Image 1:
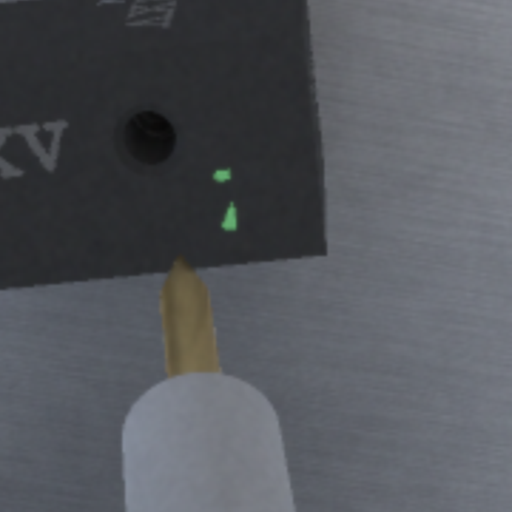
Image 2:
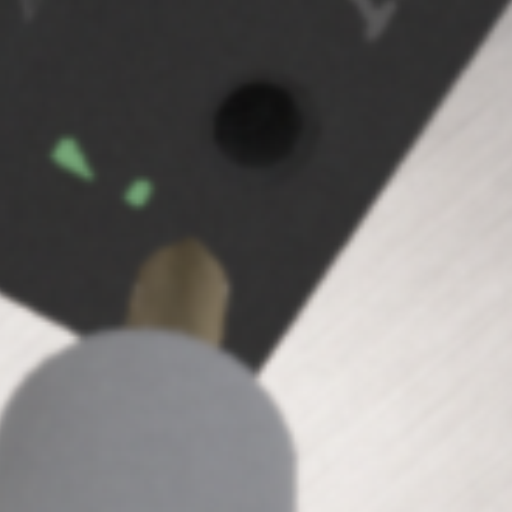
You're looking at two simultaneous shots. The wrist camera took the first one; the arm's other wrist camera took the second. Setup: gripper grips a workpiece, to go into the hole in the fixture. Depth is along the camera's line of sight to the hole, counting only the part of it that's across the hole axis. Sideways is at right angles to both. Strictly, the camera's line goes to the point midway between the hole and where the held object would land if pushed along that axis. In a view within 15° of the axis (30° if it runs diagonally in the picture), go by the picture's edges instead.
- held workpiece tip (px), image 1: (180, 258)
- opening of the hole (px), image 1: (149, 141)
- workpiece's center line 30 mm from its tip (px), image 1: (201, 439)
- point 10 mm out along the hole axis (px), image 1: (140, 172)
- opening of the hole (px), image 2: (260, 130)
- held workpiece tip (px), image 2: (191, 242)
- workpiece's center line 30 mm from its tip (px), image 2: (142, 475)
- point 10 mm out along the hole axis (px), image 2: (284, 176)
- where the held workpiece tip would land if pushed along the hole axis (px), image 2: (153, 140)
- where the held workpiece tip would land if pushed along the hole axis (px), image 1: (193, 188)
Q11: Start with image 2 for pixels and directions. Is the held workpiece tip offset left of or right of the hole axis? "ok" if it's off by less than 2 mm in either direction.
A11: left
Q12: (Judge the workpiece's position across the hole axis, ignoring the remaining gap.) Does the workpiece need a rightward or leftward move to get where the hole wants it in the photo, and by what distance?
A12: Rightward, 7 mm
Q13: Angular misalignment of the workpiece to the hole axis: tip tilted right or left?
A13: right
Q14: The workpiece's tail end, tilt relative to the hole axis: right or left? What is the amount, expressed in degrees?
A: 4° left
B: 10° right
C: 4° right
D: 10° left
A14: D
